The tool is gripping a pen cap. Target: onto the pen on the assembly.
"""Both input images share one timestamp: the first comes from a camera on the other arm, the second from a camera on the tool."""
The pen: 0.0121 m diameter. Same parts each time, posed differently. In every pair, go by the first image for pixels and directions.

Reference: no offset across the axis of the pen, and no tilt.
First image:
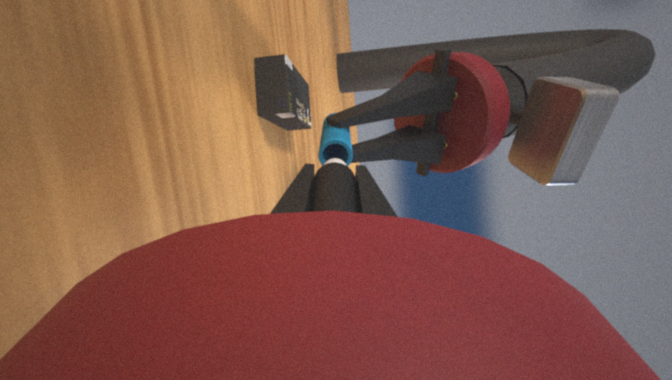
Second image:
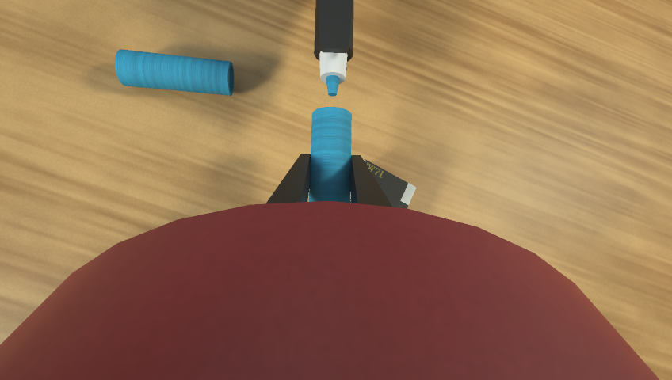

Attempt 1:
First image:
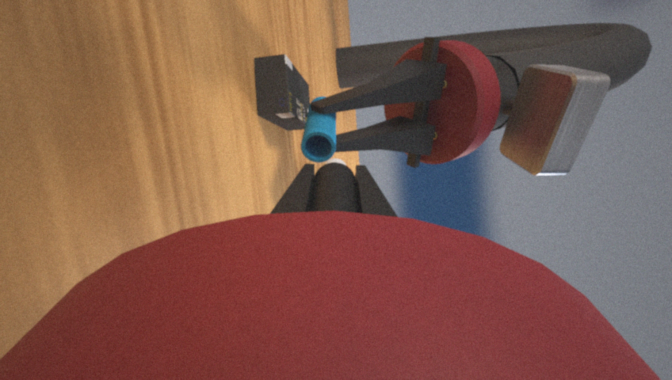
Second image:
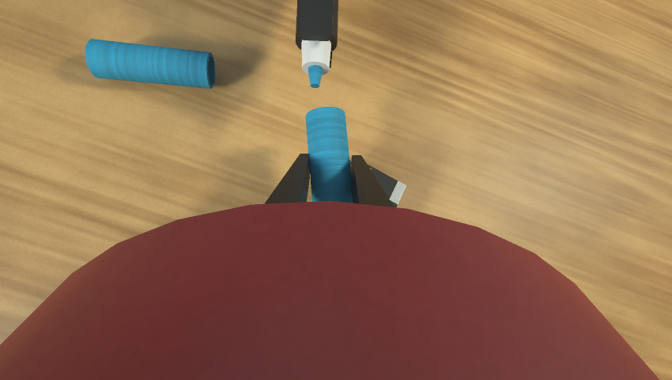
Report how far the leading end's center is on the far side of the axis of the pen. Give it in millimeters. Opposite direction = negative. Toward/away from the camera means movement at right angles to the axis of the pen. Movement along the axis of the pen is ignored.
-3.6
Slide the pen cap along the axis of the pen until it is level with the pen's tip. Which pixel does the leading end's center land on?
[317, 154]

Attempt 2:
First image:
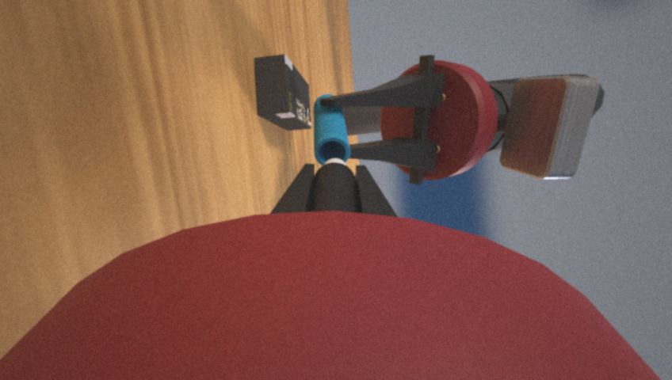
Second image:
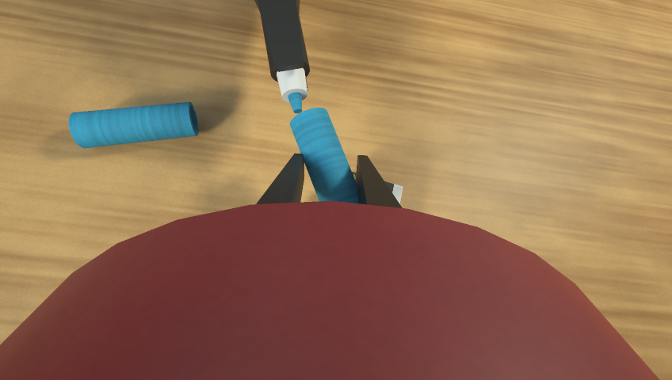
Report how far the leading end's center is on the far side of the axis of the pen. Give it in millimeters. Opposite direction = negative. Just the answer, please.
-3.8
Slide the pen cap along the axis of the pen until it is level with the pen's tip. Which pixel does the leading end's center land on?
[332, 155]

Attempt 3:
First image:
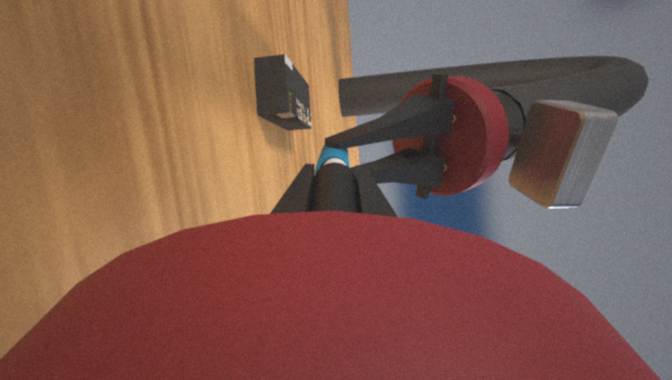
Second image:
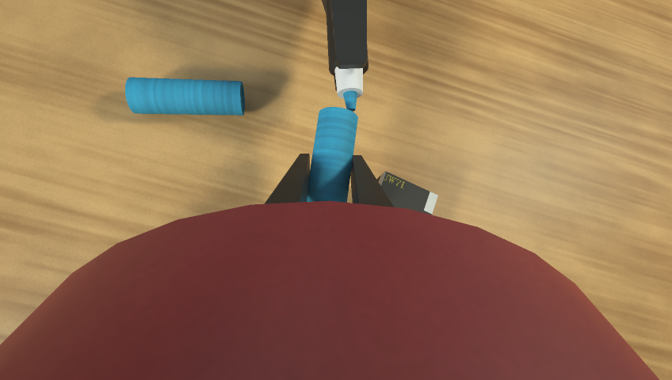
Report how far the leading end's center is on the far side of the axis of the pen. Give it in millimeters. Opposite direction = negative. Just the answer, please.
+5.4
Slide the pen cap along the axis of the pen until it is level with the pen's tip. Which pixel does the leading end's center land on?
[332, 174]

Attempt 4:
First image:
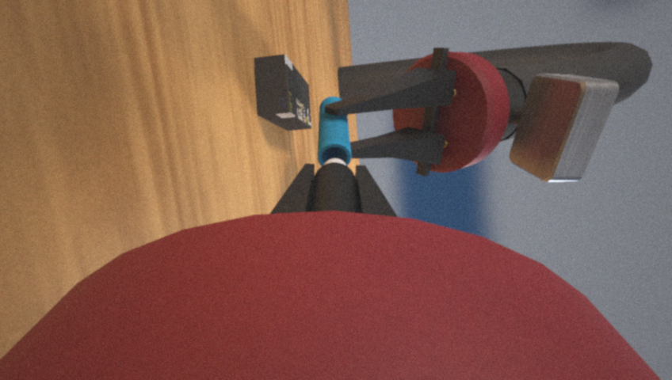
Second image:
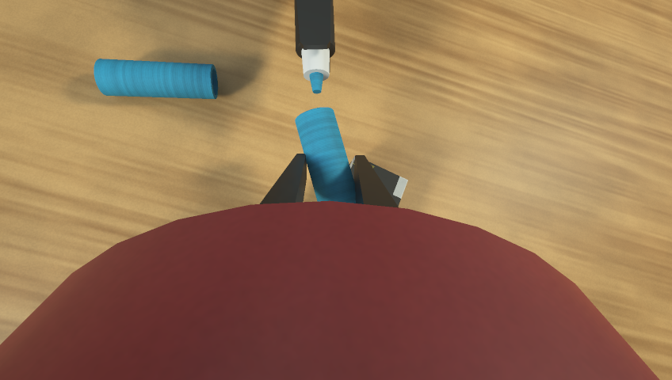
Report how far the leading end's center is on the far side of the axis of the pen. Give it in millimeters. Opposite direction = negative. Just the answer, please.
+1.5
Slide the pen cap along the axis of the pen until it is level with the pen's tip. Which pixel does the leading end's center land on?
[334, 166]
